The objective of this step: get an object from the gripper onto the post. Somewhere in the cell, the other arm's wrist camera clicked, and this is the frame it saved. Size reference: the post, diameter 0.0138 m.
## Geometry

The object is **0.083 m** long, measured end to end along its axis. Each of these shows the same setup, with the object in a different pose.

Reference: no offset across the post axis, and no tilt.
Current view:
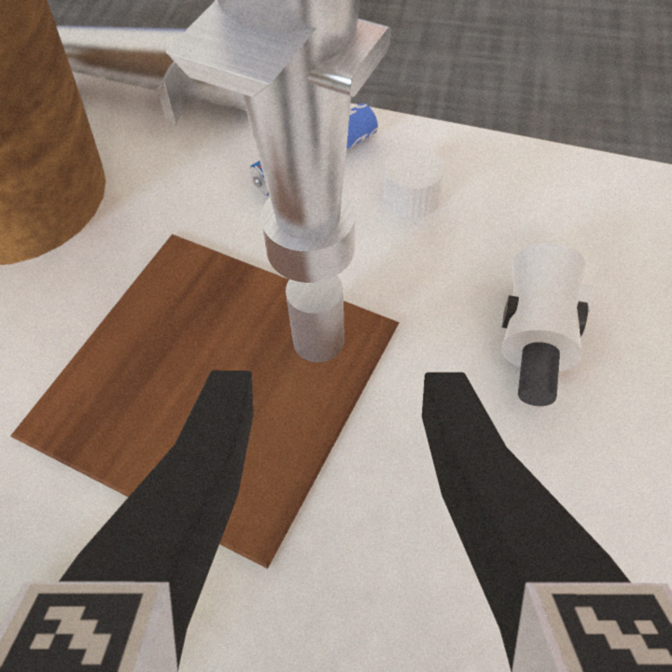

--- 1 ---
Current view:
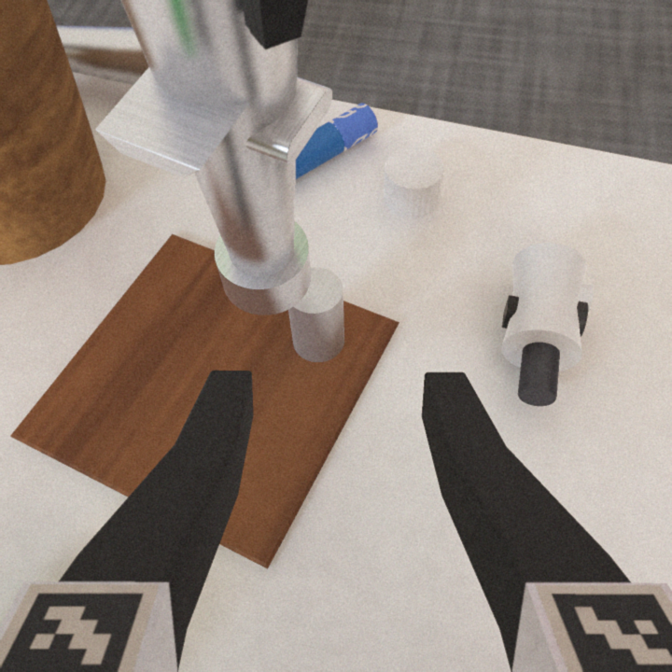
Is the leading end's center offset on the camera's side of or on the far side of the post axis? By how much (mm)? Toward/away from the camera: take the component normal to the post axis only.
camera's side, 4.0 mm
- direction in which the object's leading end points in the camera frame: [0.02, 0.47, 0.88]

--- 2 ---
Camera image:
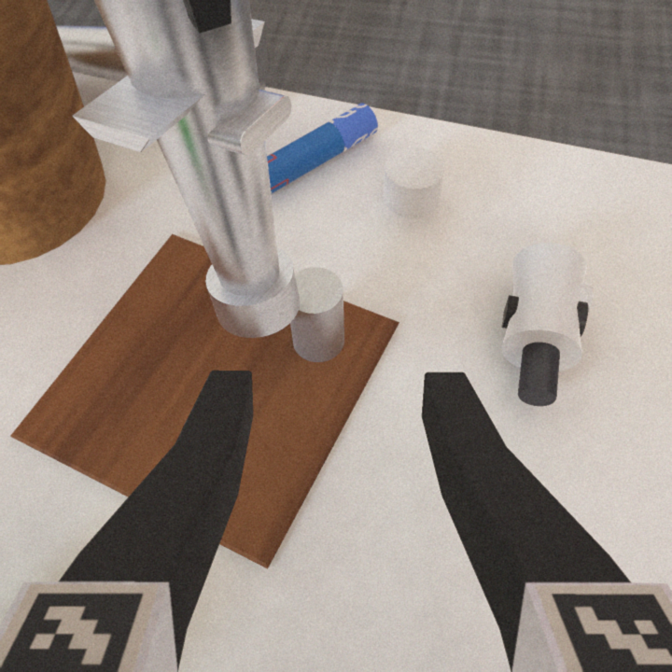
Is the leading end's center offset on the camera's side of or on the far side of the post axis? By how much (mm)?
camera's side, 3.9 mm
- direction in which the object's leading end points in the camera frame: [0.10, 0.65, 0.75]

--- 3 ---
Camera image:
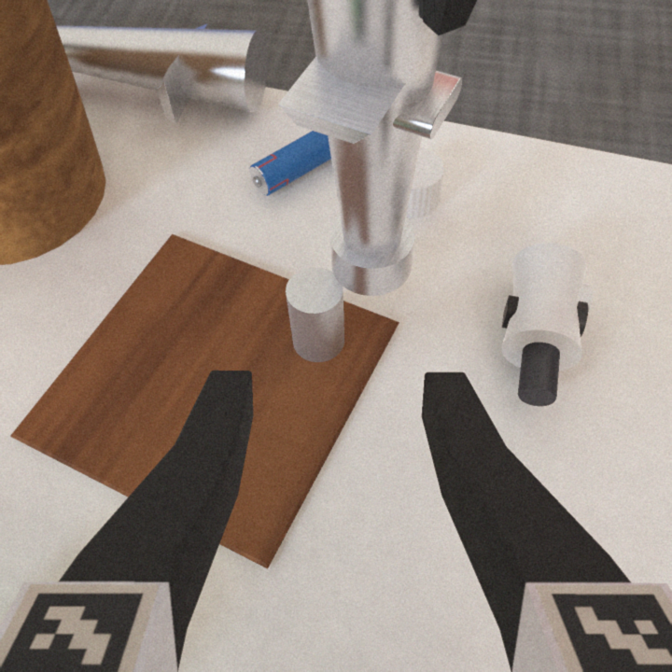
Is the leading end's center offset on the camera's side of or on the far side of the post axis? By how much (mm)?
far side, 7.2 mm
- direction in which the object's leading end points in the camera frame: [0.03, 0.54, 0.84]

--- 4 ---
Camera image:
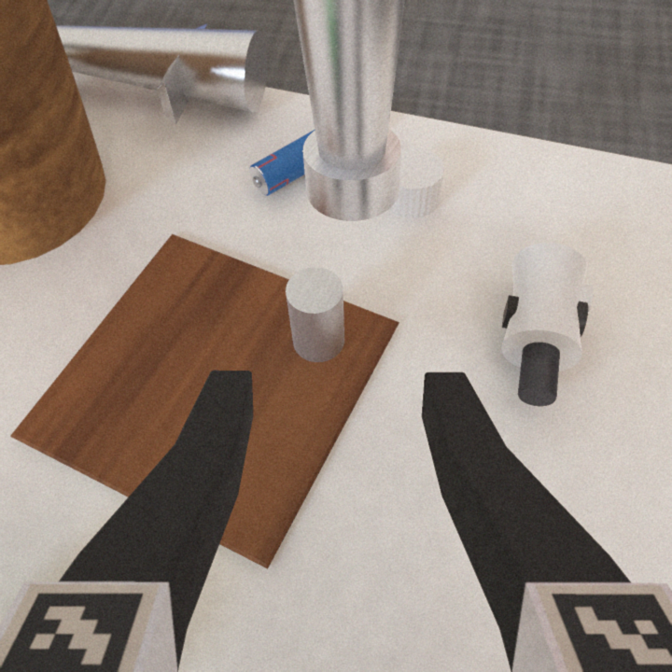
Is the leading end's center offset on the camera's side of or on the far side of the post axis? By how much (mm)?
far side, 5.6 mm
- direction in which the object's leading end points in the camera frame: [0.03, 0.62, 0.79]
